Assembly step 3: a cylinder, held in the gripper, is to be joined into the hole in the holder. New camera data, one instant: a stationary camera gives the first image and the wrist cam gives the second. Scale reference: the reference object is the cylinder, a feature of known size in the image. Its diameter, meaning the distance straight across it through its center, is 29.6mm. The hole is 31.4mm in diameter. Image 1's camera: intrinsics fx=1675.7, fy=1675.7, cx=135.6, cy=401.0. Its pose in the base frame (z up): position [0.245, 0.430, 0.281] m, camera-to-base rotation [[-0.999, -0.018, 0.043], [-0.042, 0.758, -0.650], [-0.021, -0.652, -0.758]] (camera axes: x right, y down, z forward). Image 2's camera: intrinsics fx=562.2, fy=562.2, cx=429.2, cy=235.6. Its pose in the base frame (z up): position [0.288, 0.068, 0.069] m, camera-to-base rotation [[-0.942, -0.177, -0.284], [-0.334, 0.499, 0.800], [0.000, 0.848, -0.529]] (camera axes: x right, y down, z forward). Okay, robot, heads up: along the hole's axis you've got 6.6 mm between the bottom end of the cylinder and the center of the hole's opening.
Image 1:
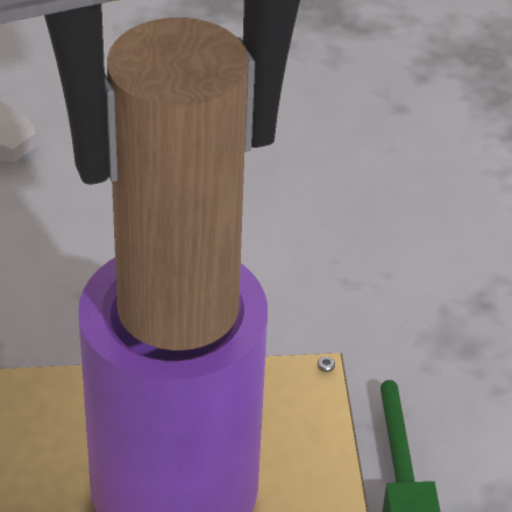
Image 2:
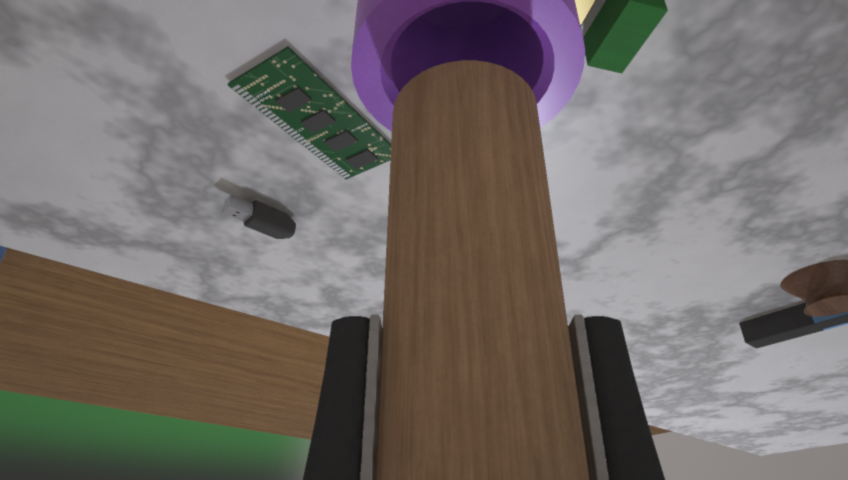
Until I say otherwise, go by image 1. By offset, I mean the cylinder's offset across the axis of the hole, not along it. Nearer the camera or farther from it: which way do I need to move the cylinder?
Farther from it.

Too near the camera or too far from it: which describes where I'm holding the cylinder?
Too near the camera.

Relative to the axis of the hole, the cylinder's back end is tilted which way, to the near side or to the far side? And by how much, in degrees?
0°

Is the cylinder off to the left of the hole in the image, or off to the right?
It's off to the right.

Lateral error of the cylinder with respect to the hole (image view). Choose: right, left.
Right
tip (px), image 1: [178, 305]
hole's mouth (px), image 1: [173, 308]
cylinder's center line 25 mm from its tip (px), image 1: [177, 230]
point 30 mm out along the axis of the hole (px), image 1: [172, 219]
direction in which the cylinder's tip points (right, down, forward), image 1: [0.02, 0.65, 0.76]
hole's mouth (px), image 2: [466, 75]
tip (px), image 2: [464, 117]
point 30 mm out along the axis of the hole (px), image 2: [472, 193]
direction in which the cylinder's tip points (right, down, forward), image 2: [0.00, -0.85, 0.53]
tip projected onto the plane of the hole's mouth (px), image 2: [463, 94]
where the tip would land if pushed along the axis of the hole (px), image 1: [178, 323]

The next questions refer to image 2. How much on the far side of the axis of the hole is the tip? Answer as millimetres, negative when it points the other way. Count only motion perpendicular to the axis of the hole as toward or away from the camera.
5.3

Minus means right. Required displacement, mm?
-0.9 mm

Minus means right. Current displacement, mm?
0.9 mm
